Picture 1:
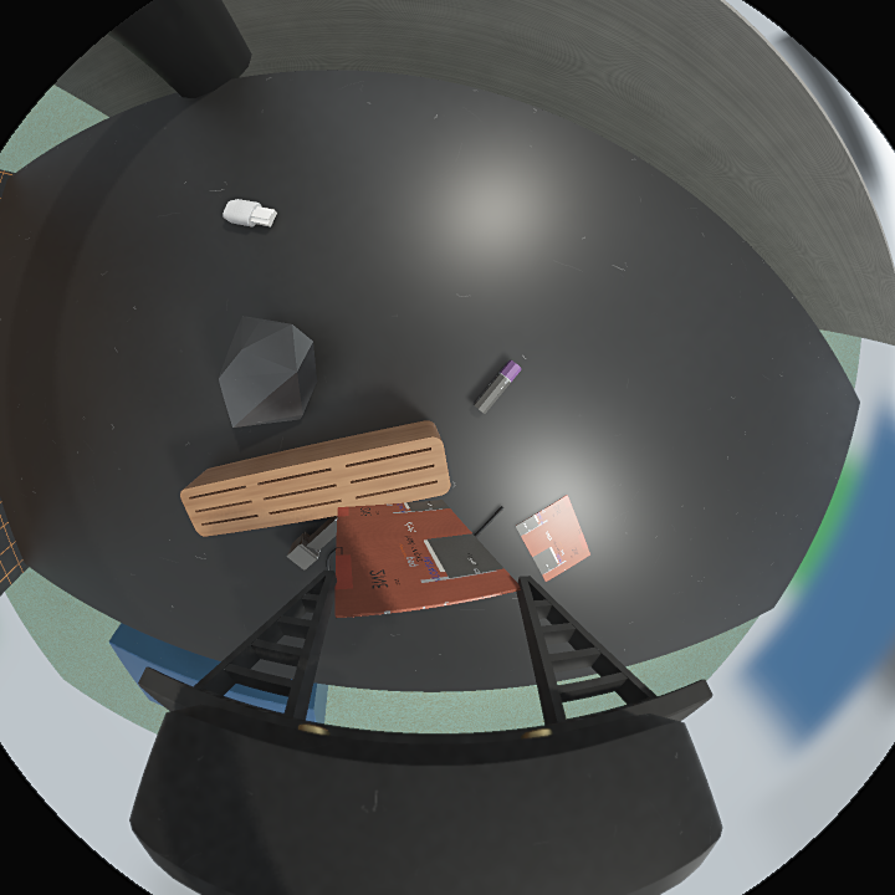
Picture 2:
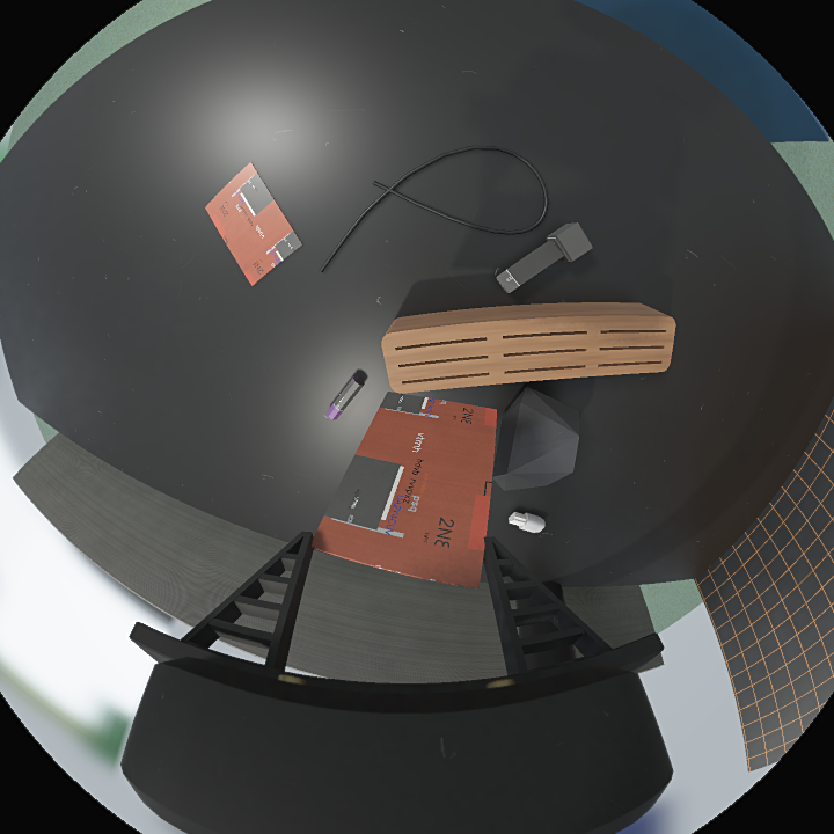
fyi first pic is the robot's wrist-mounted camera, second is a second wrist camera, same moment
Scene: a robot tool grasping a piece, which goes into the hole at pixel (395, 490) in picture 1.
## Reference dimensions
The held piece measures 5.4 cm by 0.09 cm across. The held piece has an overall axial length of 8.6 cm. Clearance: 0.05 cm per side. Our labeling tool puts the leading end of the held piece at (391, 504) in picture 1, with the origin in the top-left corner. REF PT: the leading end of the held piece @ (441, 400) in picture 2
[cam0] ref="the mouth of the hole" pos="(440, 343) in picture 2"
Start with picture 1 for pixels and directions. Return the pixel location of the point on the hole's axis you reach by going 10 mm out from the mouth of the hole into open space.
(395, 497)

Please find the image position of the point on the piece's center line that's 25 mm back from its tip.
(398, 523)

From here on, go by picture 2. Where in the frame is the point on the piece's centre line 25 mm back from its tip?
(431, 435)

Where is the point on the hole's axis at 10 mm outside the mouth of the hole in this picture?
(440, 348)

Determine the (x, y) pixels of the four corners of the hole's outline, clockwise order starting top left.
(395, 347), (485, 337), (486, 340), (396, 350)

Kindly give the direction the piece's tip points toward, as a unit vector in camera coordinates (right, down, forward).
[0.23, -0.63, 0.74]

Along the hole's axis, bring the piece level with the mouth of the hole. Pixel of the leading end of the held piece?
(442, 365)

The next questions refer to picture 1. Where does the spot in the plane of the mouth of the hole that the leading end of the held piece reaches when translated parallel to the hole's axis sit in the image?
(392, 469)

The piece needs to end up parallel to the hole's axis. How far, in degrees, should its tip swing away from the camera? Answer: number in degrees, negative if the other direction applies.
-9

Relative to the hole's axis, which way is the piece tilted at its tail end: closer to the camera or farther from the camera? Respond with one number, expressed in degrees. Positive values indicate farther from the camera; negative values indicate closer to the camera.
-9

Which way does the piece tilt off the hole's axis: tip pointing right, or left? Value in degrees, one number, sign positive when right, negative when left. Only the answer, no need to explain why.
-8

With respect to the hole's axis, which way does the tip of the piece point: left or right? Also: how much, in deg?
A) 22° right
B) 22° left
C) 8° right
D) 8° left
D

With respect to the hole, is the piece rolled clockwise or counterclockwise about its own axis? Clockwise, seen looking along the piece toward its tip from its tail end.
Clockwise

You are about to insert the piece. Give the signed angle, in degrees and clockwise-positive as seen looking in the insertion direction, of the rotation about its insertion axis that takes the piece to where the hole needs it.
-12°

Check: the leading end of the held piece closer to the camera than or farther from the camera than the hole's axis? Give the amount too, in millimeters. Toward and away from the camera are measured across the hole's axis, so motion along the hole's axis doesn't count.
14.0 mm closer

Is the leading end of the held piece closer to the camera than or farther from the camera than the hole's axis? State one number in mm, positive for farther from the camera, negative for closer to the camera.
-14.0

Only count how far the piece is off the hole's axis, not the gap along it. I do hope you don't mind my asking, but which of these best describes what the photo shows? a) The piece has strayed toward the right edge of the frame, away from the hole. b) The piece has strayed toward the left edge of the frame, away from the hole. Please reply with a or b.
b

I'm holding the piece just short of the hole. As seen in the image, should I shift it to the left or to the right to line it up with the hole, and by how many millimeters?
To the right, 2.6 mm

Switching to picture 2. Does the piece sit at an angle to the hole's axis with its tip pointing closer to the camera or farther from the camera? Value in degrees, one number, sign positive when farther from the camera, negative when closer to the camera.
-9

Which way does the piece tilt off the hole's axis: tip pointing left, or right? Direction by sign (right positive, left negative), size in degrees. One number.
9

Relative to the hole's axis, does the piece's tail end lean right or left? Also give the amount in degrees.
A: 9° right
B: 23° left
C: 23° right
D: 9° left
D
